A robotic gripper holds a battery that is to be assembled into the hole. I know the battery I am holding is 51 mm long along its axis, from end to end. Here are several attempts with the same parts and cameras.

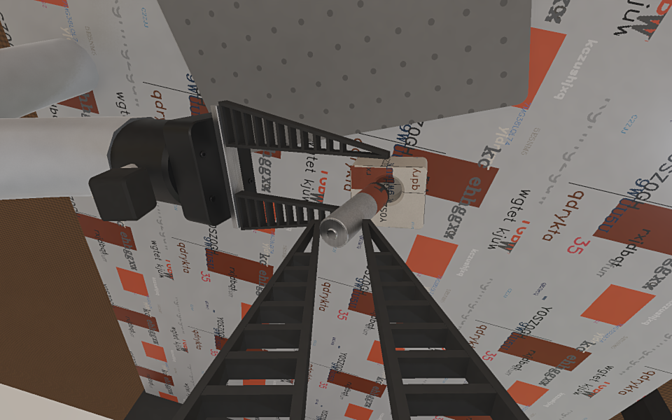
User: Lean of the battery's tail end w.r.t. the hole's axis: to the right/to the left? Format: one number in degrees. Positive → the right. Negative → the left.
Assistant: -14

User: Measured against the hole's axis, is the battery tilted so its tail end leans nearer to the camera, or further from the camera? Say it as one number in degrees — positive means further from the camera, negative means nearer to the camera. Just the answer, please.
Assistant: +4

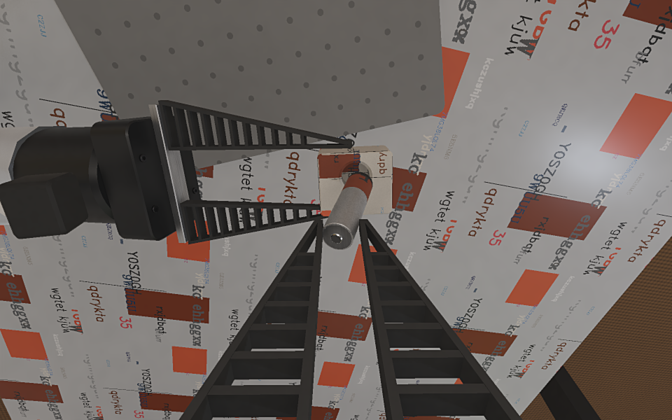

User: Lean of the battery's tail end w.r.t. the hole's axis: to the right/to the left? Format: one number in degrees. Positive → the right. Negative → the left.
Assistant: -15

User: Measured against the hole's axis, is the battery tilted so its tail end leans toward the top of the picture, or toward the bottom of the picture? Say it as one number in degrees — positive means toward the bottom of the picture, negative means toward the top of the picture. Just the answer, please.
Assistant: +13

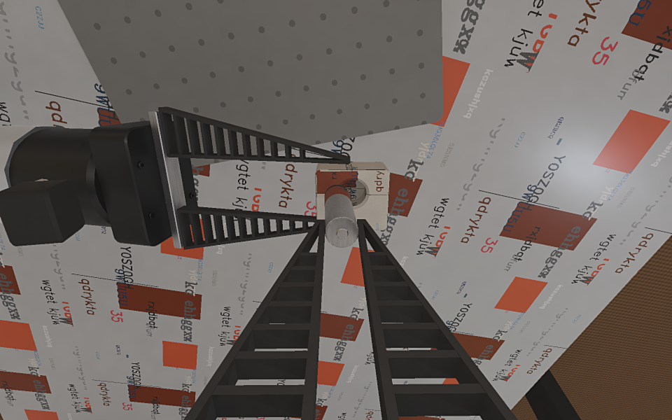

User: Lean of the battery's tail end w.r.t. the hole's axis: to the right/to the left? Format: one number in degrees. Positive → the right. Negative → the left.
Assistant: +2

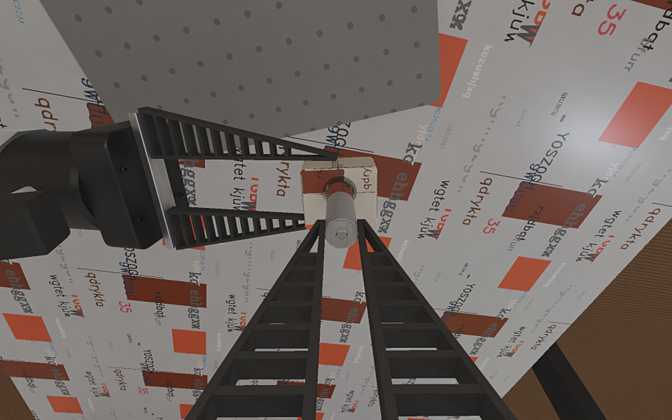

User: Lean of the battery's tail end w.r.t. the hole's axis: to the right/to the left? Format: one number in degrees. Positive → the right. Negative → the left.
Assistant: 0

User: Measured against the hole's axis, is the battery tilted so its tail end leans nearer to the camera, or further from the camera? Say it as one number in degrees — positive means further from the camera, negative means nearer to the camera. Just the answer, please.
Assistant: 0

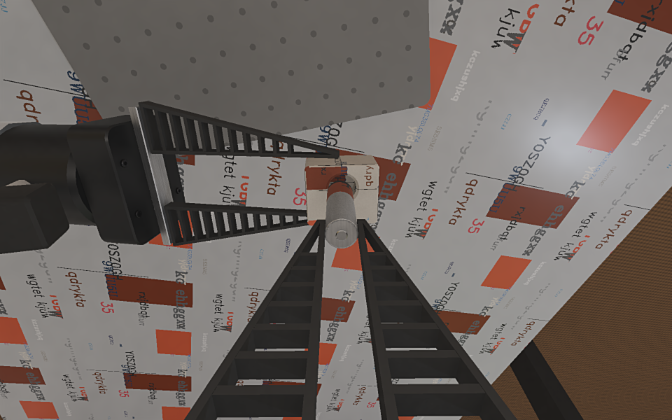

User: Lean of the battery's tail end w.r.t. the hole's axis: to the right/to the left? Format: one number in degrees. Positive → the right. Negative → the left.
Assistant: -3

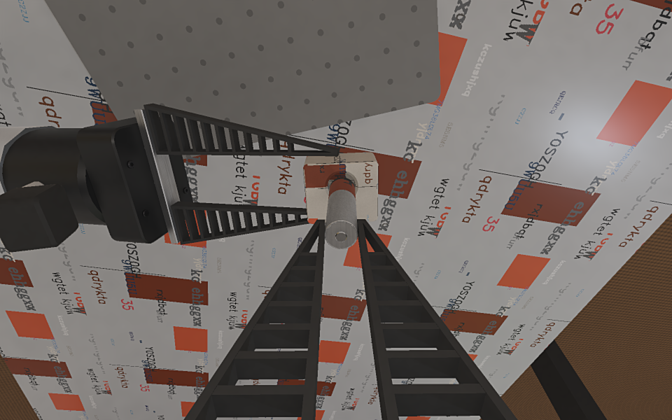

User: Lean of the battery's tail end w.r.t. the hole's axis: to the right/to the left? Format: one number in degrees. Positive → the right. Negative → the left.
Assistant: -2

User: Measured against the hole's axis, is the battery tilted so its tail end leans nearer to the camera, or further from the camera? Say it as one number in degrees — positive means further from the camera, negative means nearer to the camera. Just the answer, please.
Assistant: +3

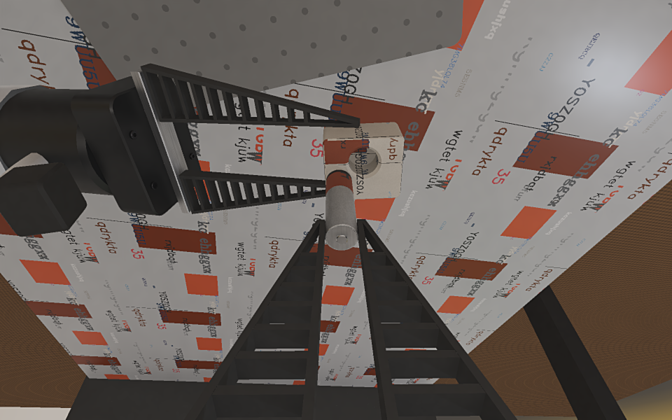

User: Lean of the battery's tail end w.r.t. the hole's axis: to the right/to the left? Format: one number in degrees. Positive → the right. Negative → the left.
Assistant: +1

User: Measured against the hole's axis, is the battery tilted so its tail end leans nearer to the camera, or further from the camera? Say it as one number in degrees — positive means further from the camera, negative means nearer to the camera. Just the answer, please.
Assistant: 0
